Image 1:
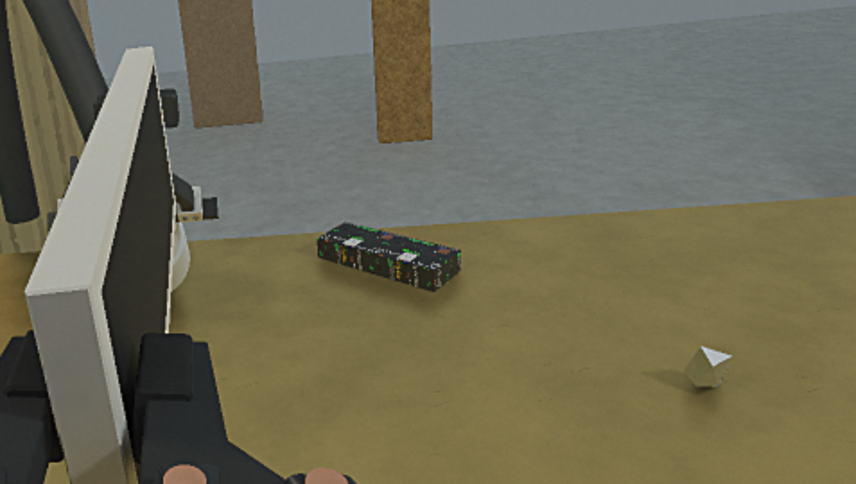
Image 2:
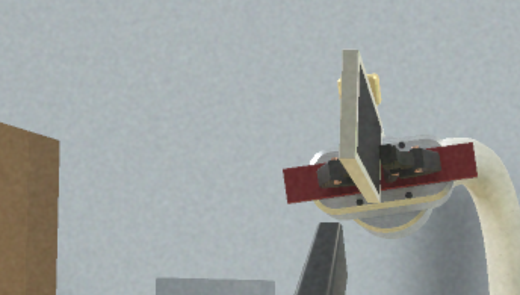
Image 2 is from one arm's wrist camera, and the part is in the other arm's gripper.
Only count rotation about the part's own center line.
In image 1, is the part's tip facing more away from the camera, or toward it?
Away
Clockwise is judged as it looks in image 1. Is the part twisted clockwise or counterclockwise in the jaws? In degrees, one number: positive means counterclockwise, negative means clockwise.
9.6
